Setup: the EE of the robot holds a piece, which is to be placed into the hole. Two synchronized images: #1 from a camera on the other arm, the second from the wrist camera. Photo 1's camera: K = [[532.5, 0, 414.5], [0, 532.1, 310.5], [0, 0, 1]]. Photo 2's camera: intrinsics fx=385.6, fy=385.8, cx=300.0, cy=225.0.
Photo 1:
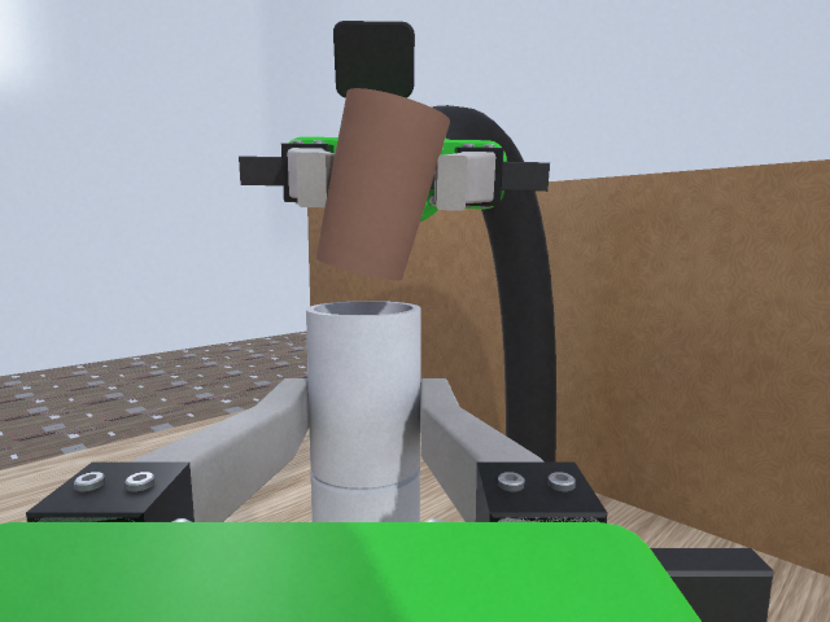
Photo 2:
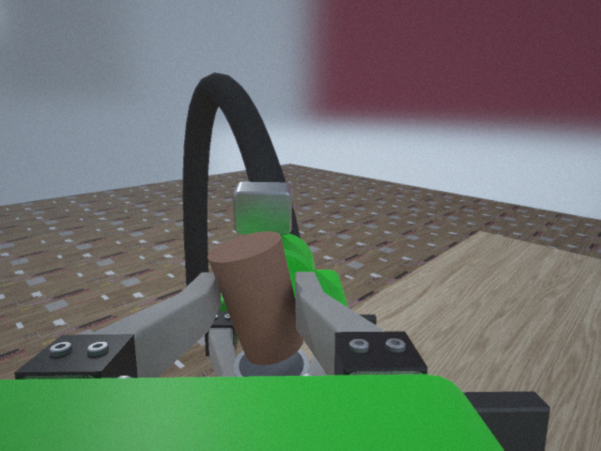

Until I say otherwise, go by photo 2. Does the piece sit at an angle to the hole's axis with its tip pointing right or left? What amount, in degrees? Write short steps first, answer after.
Tip at [274, 345]
30 mm back along its center line: [254, 279]
If it were straight, that would be at [274, 278]
The difference has a component of 19.8 px left
At about 2.62 px/mm, that's 19.8 / 2.62 = 7.6 mm
Its back end leans asin(7.6 / 30) = 15° that way, so its tip points right
Answer: 15° right

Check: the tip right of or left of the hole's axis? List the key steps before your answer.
Tip at [274, 345], hole at [271, 363]
Gap along the axis ≈ 10.7 mm
Pushed straight in, it lands at [274, 366]
Its miss has a component of 2.8 px right
Scale that way ≈ 2.4 px/mm
Offset = 2.8 / 2.4 = 1.2 mm
Answer: Right

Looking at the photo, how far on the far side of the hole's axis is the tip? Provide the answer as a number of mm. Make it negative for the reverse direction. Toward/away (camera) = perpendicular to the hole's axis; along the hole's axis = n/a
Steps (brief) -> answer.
Photo 2: tip at [274, 345], hole at [271, 363]
Photo 1: tip at [359, 268], hole at [363, 307]
Let g be the gap along the axis, d the offset away from photo 2's camera, and s the offset to the right in photo 2
s ≈ 1.2 mm
In photo 2 it looks 7.1 mm out along the axis: 0.79 g + 0.62 d = 7.1
In photo 1 it looks 10.9 mm out along the axis: 0.99 g - 0.13 d + 0.01 s = 10.9
Solving: g = 10.7 mm, d = -2.2 mm
Answer: -2.2

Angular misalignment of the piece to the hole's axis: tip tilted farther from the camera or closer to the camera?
Closer

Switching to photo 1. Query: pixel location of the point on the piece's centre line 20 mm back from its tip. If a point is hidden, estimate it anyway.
[376, 197]

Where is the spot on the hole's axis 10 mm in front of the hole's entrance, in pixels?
[363, 271]

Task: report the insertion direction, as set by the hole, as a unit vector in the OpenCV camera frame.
[0.00, 0.99, 0.14]

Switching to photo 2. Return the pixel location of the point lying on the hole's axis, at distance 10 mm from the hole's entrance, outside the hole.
[271, 343]

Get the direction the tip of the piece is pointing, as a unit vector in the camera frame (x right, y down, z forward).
[0.23, 0.93, 0.29]

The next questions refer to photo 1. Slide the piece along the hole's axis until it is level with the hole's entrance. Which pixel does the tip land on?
[360, 306]

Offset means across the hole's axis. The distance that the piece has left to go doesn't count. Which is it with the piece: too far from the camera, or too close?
Too far from the camera, 2.3 mm.
